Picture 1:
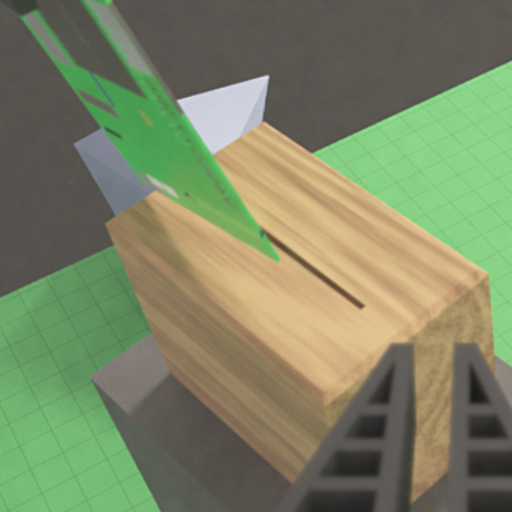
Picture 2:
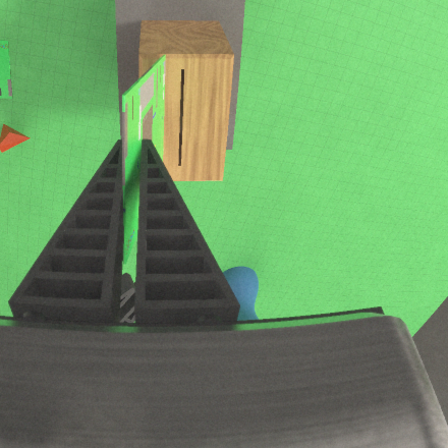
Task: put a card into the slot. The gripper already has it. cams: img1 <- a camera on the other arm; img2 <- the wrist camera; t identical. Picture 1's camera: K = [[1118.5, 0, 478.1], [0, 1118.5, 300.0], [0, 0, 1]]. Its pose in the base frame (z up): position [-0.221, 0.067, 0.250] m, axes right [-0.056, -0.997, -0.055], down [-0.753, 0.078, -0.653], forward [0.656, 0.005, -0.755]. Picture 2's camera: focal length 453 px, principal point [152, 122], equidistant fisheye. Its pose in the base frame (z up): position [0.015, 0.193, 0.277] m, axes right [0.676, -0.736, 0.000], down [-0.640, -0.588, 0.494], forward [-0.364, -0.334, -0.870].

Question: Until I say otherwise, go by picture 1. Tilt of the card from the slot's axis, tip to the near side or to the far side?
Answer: Near side
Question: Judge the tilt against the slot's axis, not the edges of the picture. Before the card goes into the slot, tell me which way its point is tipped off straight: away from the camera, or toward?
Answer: Toward
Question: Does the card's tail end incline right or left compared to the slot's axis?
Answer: Left
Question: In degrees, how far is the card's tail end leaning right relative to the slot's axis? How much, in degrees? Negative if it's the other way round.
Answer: -14
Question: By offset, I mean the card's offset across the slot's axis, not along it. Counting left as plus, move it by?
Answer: -12.2 mm
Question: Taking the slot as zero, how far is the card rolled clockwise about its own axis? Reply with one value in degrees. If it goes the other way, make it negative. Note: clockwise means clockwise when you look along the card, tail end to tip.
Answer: 0
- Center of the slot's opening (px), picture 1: [276, 242]
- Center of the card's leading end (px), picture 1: [206, 218]
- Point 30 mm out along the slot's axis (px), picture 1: [245, 131]
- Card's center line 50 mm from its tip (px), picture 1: [64, 15]
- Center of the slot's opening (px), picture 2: [181, 120]
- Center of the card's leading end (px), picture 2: [163, 111]
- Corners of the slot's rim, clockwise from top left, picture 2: [181, 70], [184, 70], [181, 164], [178, 164]
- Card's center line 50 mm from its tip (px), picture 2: [145, 146]
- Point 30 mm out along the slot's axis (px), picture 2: [185, 154]
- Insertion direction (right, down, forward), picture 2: [0.00, -0.49, 0.87]
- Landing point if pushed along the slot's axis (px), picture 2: [163, 104]
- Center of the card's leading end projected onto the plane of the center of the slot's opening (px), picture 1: [215, 245]
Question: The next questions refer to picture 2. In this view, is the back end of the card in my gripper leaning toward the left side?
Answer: Yes
